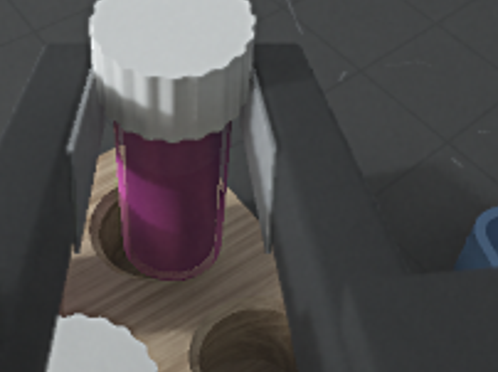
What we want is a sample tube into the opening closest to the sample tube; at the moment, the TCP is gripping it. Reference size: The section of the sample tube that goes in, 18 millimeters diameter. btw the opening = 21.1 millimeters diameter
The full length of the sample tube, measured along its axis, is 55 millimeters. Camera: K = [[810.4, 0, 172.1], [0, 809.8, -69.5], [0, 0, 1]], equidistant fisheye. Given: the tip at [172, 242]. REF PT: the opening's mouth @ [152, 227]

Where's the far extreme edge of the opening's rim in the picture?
[152, 184]
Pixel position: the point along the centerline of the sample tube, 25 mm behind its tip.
[172, 159]
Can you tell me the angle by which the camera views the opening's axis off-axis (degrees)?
34
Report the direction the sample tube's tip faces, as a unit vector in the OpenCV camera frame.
[0.00, 0.82, 0.58]
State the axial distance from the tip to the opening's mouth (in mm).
4.1
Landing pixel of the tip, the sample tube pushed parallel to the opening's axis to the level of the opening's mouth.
[172, 253]
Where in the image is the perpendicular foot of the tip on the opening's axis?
[152, 215]
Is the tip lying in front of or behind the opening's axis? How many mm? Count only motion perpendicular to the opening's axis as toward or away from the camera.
6.2 mm in front
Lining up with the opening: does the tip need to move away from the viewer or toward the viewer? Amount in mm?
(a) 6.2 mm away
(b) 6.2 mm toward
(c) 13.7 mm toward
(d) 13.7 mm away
a
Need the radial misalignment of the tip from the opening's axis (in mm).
7.2
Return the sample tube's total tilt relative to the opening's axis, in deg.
0
